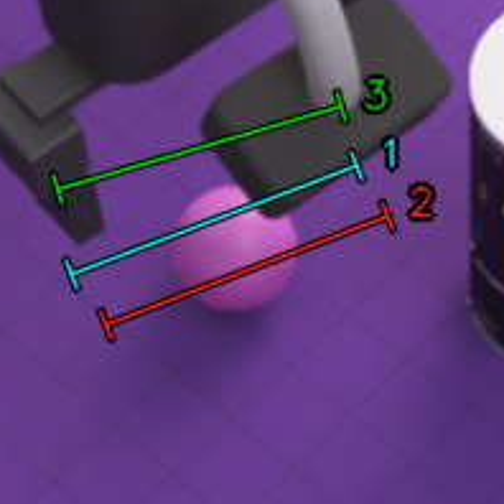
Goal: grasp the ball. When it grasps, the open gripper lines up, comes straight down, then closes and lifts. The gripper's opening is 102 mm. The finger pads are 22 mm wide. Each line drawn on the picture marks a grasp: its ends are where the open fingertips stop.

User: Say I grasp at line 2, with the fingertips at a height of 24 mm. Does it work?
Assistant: Yes
